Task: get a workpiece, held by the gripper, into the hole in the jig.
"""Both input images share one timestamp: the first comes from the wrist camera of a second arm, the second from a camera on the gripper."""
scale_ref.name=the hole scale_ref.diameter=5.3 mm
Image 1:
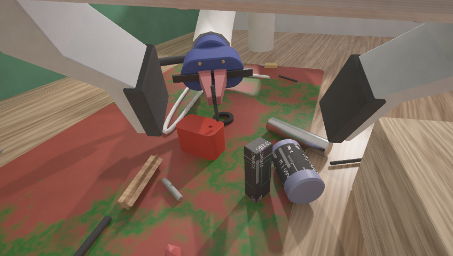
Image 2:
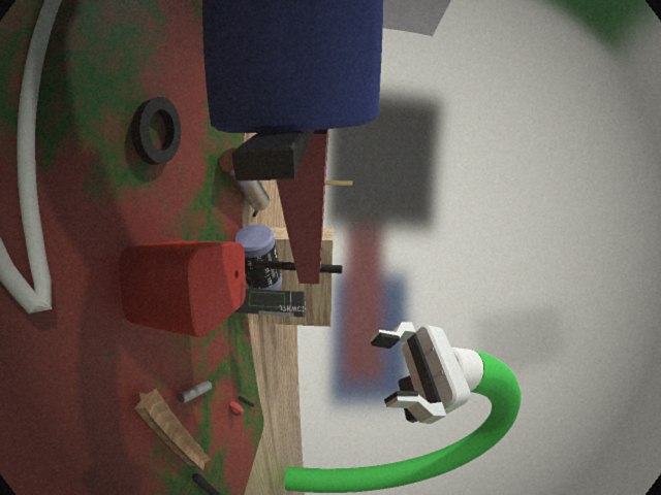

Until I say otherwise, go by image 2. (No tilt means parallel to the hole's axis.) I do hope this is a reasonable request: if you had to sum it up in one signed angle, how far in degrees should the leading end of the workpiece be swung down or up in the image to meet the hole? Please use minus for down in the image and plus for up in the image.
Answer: -2.0°

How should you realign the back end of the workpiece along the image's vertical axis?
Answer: Tilt it up

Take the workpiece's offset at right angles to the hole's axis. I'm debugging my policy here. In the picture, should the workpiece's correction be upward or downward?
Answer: Downward

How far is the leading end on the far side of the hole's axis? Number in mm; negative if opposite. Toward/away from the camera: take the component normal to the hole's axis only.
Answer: 8.0

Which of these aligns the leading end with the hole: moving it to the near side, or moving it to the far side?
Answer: near side

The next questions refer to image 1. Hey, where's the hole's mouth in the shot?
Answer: (210, 126)

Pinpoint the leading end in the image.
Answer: (217, 121)

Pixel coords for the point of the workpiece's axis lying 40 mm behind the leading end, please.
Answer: (213, 92)

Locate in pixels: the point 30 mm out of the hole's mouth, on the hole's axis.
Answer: (207, 106)

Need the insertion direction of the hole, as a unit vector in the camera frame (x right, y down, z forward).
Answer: [0.06, 0.83, 0.56]

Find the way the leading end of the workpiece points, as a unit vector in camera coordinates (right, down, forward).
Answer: [0.11, 0.82, 0.56]

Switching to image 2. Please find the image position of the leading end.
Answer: (254, 263)

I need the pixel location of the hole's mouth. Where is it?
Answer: (236, 275)

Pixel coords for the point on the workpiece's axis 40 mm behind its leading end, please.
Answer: (325, 268)

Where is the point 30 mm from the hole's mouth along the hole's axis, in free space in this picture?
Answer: (291, 277)

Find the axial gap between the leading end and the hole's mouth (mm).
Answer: 7.5 mm

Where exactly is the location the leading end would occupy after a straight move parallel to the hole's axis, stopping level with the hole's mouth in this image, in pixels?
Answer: (242, 263)

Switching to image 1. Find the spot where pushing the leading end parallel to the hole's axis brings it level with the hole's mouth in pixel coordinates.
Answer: (218, 126)
